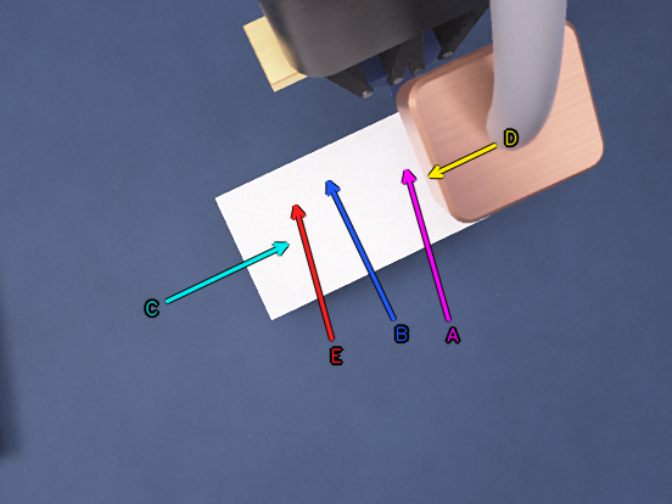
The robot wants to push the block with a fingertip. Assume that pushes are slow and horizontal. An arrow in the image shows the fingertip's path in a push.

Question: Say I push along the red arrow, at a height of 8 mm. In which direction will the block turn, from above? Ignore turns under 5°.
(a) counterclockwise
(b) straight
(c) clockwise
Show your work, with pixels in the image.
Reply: The push goes from (331, 339) to (295, 207).
In the image, it goes mostly up.
The center of mass is at (357, 212).
The push's line passes left of the center of mass.
Pushing up, left of the center of mass, turns it clockwise.
Answer: c
